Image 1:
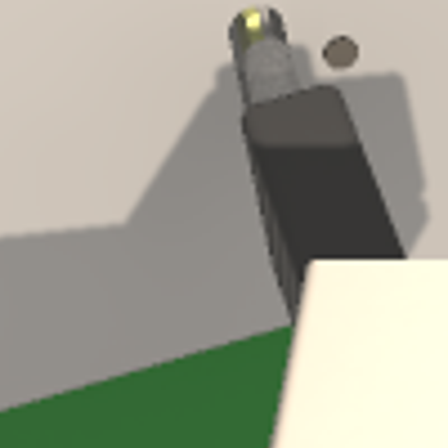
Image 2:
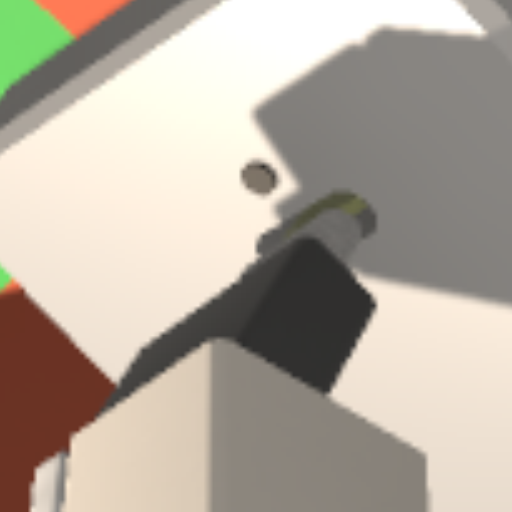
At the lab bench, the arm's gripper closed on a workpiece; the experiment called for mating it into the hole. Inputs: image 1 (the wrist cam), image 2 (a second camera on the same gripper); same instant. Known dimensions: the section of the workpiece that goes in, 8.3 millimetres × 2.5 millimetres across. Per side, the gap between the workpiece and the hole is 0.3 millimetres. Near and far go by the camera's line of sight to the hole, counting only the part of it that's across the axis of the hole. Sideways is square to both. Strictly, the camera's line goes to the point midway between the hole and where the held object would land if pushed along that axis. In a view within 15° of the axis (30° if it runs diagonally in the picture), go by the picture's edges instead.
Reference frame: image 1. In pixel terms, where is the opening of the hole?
(265,71)
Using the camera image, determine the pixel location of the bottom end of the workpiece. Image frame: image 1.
(271,88)
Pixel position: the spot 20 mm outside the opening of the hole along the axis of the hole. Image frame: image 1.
(348,279)
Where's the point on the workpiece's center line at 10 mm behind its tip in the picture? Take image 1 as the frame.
(317,213)
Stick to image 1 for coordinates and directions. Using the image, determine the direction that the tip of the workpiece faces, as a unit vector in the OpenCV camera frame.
[-0.40, -0.62, 0.67]
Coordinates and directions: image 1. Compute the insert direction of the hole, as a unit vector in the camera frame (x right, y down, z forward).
[-0.39, -0.48, 0.79]
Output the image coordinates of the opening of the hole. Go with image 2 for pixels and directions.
(315,234)
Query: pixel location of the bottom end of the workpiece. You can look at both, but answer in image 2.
(302,253)
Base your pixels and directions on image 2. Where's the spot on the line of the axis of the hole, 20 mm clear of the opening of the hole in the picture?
(138,482)
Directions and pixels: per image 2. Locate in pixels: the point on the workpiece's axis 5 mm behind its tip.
(271,304)
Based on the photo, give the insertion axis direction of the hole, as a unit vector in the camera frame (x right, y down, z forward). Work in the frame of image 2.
[0.38, -0.52, 0.76]
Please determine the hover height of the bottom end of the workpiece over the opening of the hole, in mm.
1.7
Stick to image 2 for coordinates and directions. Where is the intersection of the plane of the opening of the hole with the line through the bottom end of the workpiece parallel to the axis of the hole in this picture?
(316,234)
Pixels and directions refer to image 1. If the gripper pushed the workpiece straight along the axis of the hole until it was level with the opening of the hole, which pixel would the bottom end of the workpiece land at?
(265,72)
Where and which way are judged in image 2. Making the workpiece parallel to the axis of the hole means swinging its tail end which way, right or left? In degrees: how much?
3 deg left
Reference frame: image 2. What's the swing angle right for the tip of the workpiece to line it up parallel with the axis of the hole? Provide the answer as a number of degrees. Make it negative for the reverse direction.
3
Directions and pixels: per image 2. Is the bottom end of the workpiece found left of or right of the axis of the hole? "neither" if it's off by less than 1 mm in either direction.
neither
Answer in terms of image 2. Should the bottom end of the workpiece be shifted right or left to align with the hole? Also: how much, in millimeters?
0.0 mm
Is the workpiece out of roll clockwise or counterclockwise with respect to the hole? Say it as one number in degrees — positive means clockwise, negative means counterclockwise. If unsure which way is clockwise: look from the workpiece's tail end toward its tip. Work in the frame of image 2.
-1
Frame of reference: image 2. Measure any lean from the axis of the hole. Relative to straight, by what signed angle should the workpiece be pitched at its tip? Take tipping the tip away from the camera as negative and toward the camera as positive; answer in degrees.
+10°
